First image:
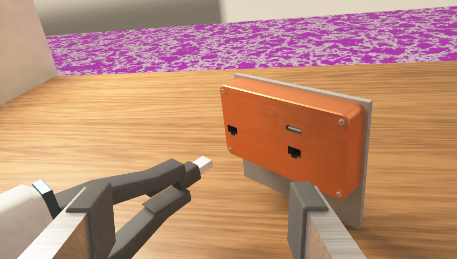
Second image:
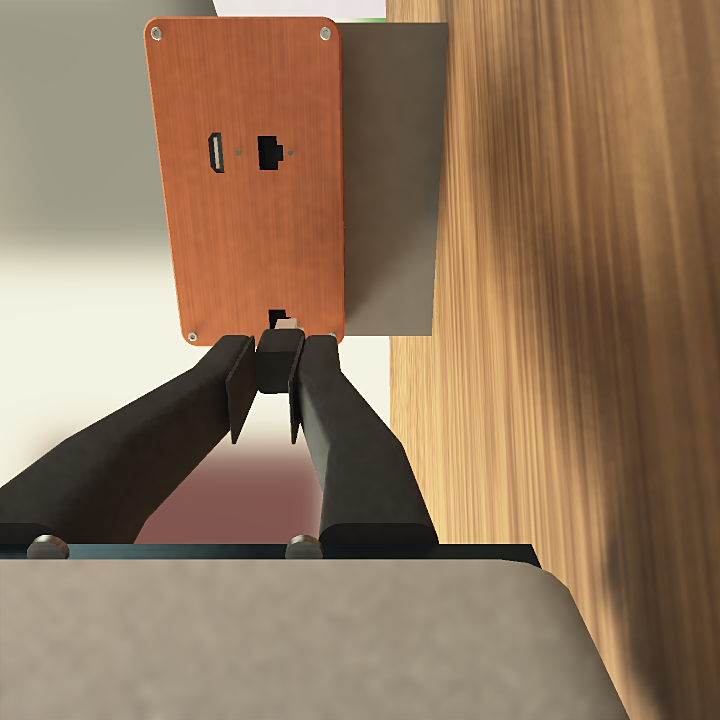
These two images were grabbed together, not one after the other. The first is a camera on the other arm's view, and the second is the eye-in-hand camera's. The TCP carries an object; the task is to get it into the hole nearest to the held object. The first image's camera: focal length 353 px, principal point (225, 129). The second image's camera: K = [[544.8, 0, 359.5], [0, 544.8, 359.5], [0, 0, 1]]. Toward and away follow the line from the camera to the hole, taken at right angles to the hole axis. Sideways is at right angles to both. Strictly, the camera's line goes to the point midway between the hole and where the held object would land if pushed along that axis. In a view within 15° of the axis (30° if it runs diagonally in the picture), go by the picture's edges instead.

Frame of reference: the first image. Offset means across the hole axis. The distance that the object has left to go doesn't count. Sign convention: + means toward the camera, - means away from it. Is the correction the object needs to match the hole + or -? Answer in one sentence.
The correction is -.
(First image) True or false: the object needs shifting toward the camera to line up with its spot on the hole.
False
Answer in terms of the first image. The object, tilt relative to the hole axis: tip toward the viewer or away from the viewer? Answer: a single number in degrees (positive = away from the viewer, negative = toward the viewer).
-1.4
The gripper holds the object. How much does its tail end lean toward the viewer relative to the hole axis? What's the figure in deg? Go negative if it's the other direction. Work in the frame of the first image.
-1.4
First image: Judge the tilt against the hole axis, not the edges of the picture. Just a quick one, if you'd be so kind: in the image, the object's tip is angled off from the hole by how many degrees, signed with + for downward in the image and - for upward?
-2.0°
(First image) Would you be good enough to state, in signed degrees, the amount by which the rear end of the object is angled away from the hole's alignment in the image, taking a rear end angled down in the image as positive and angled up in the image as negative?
+2.0°
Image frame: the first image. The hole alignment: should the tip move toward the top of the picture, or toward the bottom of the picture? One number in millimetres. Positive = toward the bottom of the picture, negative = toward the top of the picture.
-13.2
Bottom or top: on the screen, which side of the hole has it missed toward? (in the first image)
bottom
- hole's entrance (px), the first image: (232, 129)
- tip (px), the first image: (208, 161)
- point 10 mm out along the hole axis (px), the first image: (224, 133)
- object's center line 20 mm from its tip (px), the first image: (190, 172)
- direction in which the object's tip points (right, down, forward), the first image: [0.70, -0.43, 0.57]
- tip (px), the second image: (288, 334)
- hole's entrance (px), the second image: (277, 323)
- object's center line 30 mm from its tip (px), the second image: (280, 365)
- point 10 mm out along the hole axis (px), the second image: (274, 330)
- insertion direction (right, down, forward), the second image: [0.00, -0.37, 0.93]
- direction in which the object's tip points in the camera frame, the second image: [-0.04, -0.37, 0.93]
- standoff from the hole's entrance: 40.3 mm
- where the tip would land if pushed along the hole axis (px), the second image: (299, 303)
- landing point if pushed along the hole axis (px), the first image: (240, 141)
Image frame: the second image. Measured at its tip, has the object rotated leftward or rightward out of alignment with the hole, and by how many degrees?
Leftward, 2.2°
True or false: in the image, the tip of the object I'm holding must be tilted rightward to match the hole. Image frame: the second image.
True
